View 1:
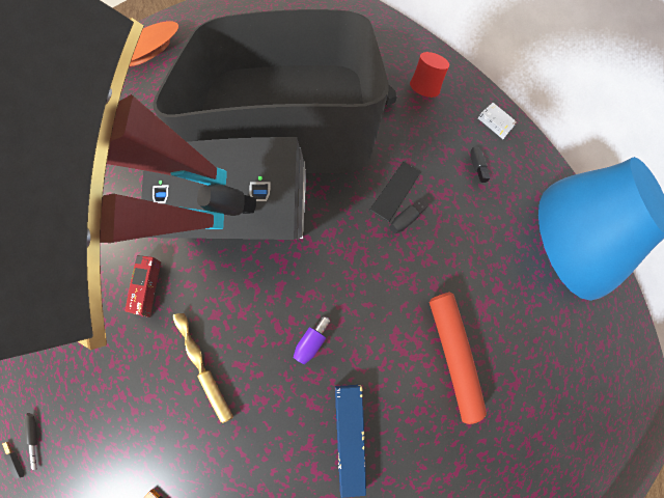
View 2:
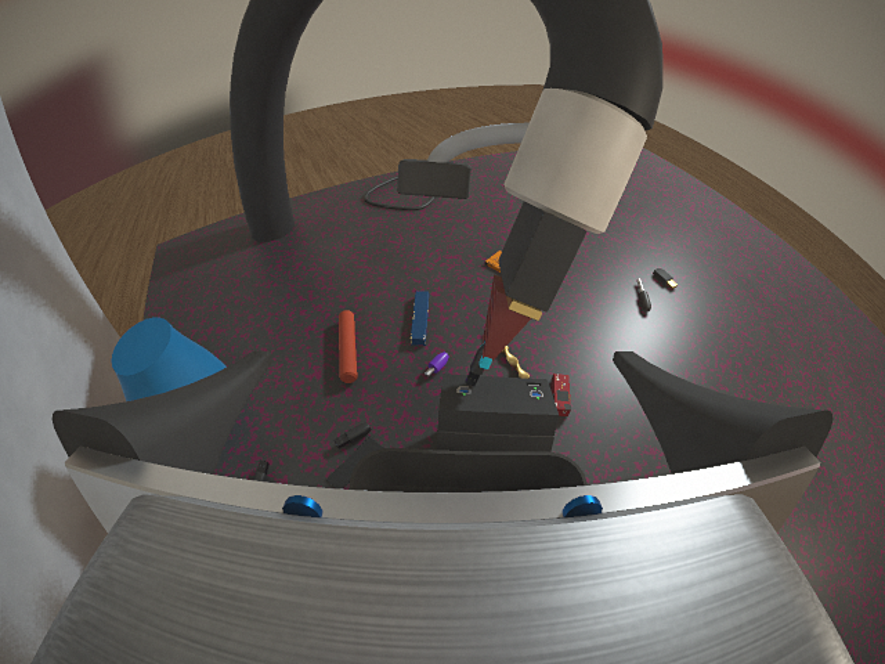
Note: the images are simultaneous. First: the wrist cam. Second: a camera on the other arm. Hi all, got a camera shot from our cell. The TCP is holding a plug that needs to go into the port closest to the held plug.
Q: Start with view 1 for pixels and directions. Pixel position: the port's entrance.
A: (259, 191)
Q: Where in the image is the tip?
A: (249, 206)
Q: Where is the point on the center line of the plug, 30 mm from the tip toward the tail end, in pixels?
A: (210, 197)
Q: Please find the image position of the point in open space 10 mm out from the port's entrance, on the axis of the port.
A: (255, 188)
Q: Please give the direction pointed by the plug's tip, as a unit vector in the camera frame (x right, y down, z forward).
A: [0.27, -0.01, 0.96]
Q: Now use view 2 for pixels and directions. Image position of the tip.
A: (469, 382)
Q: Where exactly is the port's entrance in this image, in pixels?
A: (464, 389)
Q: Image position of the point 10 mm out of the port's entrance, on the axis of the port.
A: (464, 378)
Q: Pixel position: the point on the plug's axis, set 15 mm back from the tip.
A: (477, 367)
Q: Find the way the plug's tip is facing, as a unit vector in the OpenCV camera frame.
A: [-0.35, 0.83, 0.44]
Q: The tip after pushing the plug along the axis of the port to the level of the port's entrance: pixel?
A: (469, 385)
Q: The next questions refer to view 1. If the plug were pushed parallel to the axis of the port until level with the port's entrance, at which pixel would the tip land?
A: (250, 206)
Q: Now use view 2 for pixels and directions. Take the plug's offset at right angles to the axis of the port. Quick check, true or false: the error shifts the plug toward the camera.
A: False
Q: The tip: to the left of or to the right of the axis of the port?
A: right
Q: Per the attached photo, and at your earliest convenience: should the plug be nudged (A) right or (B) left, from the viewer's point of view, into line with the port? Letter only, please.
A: B
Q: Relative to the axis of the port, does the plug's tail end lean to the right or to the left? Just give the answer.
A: right
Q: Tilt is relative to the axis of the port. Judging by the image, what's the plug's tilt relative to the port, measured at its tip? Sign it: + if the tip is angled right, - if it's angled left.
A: -18°
